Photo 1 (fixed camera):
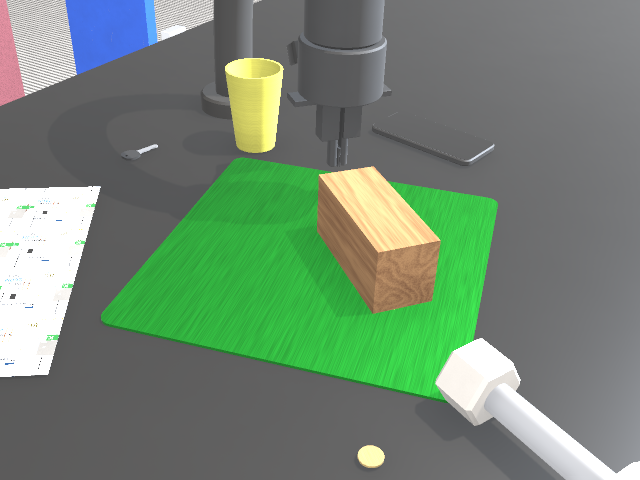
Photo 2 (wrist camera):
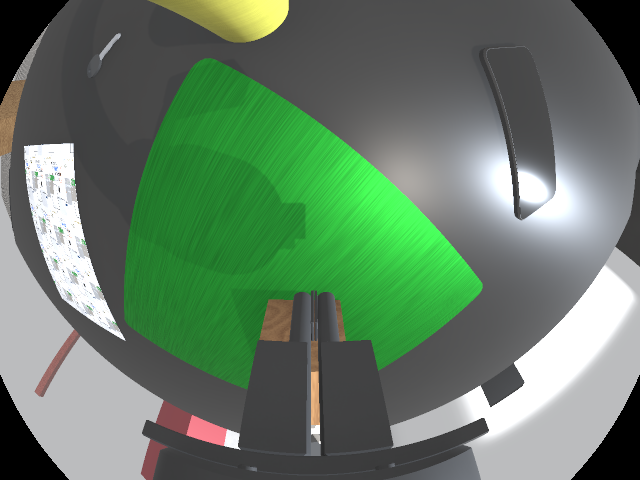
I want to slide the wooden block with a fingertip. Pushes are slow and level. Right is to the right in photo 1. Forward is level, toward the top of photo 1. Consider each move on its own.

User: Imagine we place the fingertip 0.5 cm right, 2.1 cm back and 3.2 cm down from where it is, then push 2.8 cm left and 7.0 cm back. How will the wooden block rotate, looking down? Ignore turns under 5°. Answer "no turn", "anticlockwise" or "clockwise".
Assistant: anticlockwise

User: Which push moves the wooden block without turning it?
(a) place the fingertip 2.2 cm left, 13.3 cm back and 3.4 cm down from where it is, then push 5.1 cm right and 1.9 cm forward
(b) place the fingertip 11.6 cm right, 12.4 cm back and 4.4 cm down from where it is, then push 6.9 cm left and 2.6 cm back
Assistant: (a)

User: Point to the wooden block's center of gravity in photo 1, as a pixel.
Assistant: (373, 235)

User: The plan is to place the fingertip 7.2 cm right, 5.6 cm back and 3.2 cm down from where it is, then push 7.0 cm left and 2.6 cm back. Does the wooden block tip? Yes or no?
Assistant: No

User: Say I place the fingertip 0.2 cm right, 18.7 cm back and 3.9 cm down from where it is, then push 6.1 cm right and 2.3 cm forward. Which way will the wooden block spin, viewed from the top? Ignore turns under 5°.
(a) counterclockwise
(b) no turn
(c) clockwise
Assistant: a

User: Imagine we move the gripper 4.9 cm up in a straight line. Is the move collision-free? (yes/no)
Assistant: yes

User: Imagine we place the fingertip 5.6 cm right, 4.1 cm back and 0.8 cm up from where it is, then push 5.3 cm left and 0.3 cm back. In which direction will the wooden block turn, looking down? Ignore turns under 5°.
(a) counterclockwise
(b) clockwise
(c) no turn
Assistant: a

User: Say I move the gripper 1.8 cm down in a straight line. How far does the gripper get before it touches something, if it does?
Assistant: All the way
